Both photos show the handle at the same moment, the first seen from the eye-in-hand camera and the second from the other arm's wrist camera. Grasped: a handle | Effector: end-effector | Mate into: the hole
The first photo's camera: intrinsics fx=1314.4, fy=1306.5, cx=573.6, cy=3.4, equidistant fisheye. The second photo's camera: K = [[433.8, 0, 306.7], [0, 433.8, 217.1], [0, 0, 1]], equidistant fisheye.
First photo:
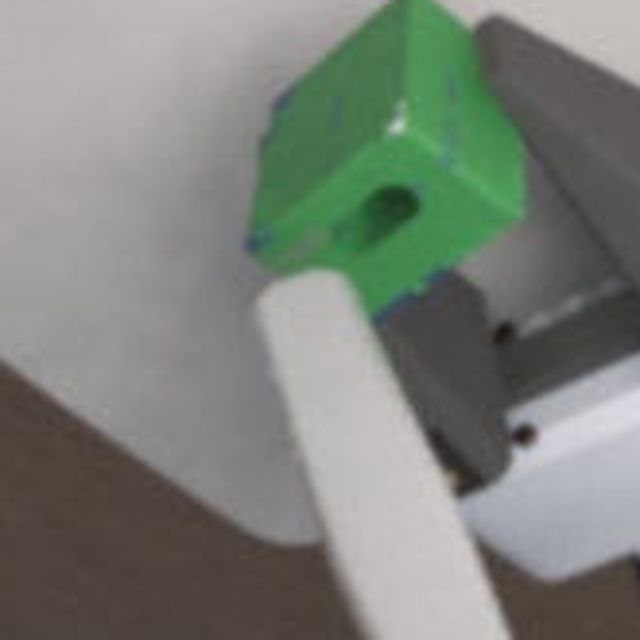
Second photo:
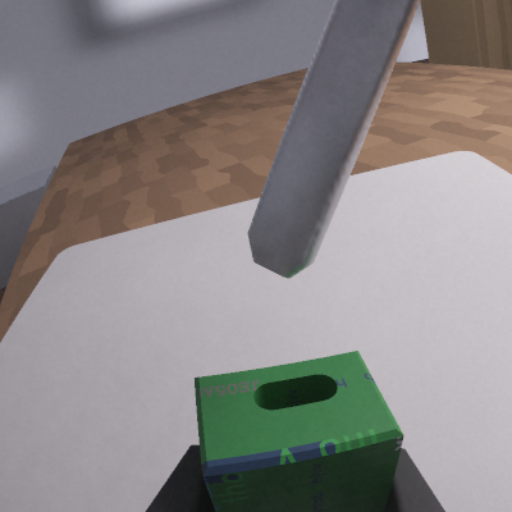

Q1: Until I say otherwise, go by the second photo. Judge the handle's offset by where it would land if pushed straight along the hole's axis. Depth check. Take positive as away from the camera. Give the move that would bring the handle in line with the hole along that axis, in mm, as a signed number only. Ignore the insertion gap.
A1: -9.7
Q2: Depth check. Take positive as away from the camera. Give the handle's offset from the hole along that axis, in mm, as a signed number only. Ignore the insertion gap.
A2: +9.7
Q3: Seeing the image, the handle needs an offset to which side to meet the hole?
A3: The right
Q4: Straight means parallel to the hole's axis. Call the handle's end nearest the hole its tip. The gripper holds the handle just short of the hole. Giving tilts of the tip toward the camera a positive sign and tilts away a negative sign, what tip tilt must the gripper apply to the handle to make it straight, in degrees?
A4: -4°
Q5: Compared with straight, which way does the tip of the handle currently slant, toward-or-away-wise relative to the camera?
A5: Toward the camera
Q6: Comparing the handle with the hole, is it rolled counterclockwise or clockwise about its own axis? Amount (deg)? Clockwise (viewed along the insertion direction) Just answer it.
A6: 32° clockwise
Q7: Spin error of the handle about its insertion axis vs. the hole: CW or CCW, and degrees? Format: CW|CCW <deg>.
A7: CW 32
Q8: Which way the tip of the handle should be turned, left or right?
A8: It should be turned to the right.
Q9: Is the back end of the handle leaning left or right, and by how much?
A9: Right, 22°
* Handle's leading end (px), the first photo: (296, 285)
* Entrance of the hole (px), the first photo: (374, 221)
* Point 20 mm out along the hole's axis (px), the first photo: (366, 328)
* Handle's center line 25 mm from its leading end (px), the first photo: (337, 391)
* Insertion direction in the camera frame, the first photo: [-0.07, -0.51, 0.86]
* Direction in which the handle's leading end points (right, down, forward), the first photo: [-0.35, -0.24, 0.91]
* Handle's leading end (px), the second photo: (272, 268)
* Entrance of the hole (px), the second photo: (295, 391)
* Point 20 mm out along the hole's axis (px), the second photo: (291, 297)
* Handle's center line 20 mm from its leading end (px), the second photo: (316, 155)
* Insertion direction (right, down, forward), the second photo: [0.02, 0.91, 0.41]
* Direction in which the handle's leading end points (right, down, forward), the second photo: [-0.35, 0.89, 0.29]
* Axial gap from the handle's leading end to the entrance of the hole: 19.4 mm
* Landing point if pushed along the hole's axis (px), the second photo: (278, 355)
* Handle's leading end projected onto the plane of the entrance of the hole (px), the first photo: (311, 182)
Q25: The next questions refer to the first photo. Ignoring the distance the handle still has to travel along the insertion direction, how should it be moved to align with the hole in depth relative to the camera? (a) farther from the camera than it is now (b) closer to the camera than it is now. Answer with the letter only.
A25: a
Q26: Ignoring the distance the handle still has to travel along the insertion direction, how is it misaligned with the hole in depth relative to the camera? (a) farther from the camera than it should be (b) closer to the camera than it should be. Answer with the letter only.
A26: b
